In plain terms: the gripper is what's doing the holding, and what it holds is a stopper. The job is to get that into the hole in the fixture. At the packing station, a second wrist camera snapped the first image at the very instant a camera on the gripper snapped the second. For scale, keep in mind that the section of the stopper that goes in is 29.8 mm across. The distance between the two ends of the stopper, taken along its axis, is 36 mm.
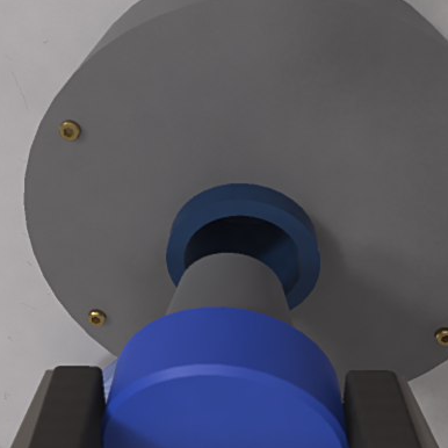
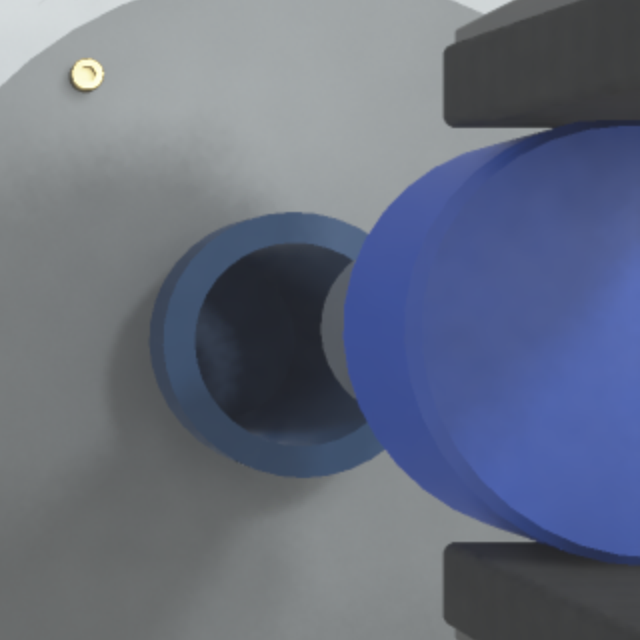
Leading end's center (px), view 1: (230, 294)
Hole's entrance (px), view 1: (242, 263)
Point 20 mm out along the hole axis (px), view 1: (240, 326)
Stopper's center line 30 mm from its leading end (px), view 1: (223, 425)
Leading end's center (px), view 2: (412, 331)
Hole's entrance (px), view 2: (297, 343)
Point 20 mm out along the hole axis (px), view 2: (370, 348)
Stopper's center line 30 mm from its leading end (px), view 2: (593, 336)
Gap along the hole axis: 17.5 mm
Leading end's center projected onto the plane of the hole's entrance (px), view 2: (343, 329)
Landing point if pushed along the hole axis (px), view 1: (233, 241)
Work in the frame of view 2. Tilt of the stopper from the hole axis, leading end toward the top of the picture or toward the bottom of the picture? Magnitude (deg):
0.0°
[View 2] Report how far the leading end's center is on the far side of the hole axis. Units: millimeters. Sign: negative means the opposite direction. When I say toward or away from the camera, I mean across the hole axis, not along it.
6.8
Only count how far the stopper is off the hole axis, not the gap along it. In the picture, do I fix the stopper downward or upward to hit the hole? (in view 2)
Fix it downward in the picture.
